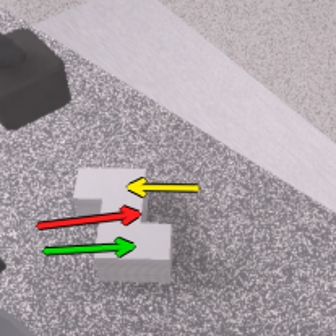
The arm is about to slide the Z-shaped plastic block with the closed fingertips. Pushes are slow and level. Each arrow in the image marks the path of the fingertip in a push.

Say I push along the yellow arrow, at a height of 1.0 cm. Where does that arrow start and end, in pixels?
From (196, 188) to (130, 187)

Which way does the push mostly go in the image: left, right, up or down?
left

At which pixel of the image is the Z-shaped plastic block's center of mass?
(123, 223)

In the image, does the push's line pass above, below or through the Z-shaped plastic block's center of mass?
Above it

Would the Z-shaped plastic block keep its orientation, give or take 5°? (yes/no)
no
